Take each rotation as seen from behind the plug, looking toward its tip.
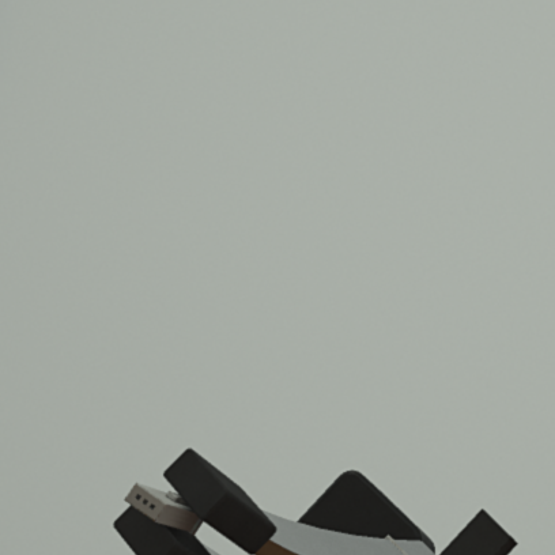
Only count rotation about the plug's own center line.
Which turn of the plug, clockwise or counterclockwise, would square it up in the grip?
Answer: counterclockwise
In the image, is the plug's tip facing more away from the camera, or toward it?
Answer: toward
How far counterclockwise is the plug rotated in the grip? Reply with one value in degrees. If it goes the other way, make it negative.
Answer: -11.1
